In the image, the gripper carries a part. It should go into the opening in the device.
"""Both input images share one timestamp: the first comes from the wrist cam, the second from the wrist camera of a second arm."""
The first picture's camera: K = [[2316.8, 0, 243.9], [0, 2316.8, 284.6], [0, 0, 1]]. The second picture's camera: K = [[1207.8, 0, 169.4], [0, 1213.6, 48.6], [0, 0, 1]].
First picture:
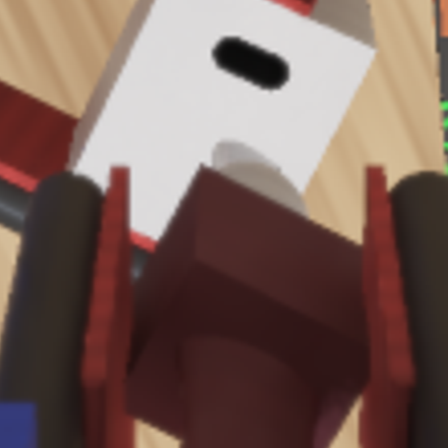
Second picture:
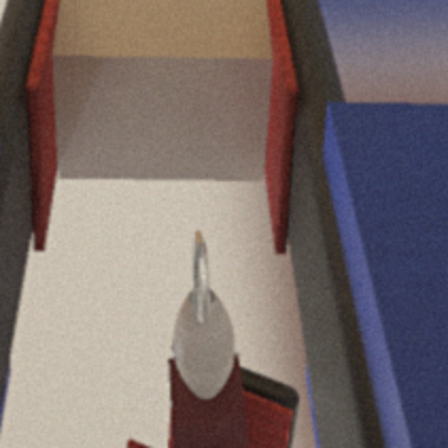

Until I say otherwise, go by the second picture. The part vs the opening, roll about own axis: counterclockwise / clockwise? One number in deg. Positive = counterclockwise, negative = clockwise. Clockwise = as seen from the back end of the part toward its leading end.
-3
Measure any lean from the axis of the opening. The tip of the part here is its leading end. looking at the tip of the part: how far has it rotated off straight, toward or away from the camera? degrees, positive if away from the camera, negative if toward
+2°
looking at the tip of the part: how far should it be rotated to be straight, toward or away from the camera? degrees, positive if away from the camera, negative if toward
-2°
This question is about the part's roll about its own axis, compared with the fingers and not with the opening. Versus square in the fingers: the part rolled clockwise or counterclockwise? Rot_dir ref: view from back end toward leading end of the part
Clockwise
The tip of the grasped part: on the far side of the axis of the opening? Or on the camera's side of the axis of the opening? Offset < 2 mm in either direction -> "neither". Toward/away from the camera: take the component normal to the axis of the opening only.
neither
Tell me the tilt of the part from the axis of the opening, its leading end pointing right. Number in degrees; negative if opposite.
-4
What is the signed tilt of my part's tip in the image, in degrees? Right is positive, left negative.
-4°
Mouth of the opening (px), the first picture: (251, 63)
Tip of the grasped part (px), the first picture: (247, 151)
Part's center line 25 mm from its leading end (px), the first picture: (247, 265)
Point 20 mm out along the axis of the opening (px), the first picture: (252, 153)
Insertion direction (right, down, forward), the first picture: [0.00, -0.40, 0.91]
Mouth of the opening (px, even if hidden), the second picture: (213, 129)
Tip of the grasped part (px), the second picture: (198, 236)
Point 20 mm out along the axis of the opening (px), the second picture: (207, 258)
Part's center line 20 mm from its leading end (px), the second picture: (204, 354)
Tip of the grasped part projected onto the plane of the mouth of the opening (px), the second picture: (202, 128)
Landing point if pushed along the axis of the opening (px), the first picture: (247, 77)
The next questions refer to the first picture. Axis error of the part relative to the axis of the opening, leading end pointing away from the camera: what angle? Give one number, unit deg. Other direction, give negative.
4
